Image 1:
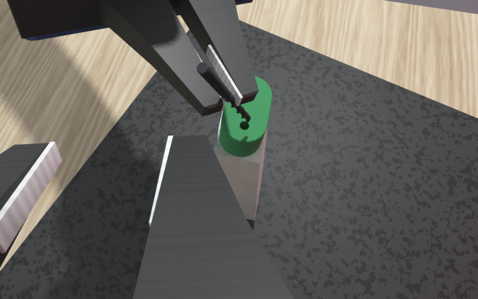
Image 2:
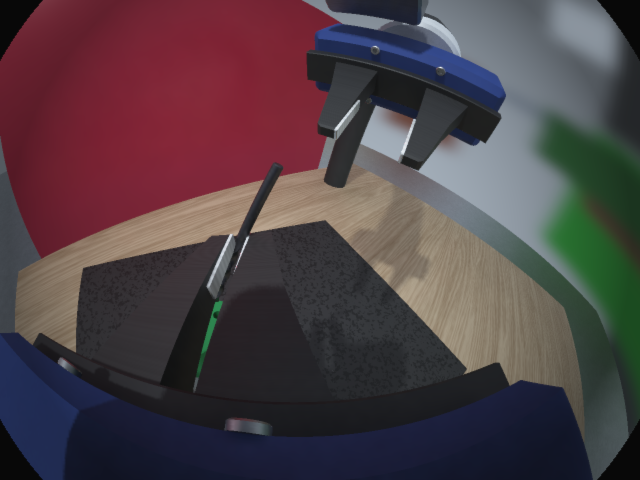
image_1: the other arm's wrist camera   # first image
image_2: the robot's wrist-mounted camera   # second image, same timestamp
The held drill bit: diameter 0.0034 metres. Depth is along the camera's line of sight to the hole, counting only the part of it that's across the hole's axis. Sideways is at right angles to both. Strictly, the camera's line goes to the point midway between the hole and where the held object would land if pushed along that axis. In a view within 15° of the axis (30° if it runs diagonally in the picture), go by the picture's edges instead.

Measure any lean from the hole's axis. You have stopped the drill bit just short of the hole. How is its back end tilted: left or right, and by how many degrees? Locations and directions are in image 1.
Left, 15°
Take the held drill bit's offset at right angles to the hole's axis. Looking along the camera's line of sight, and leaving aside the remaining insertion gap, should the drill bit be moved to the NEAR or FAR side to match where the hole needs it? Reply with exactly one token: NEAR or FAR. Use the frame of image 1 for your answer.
FAR
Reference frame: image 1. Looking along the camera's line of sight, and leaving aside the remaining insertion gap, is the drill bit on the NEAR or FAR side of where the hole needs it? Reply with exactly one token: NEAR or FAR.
NEAR
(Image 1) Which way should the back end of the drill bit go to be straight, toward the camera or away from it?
Away from the camera, by 19°.
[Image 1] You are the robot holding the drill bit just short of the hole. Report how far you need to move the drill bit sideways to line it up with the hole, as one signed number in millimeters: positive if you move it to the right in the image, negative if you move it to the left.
-1 mm
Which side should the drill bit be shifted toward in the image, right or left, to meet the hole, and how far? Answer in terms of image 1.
Left, 1 mm
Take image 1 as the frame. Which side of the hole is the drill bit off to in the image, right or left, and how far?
Right, 1 mm
